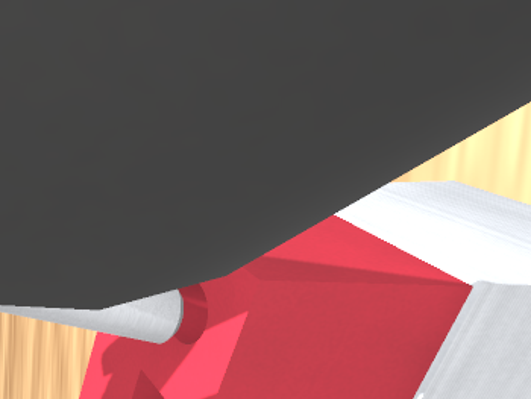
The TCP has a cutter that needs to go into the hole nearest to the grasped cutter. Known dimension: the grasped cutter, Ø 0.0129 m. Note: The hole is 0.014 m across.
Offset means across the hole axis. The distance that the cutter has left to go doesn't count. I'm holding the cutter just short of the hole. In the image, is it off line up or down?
down
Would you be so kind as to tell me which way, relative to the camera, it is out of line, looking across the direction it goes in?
Away from the camera
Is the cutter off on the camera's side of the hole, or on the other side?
the other side
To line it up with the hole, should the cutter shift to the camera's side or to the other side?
the camera's side
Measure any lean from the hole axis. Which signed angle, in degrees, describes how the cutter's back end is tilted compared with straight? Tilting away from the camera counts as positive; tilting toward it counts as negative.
+3°
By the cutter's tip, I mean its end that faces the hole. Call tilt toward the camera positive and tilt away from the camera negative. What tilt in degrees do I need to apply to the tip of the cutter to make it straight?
-3°
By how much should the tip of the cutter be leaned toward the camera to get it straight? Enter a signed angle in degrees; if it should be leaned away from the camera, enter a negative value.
-3°
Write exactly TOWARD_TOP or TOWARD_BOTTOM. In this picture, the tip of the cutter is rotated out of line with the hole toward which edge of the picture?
TOWARD_BOTTOM
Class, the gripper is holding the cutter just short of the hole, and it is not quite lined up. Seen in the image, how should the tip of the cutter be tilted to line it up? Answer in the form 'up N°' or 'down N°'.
up 10°
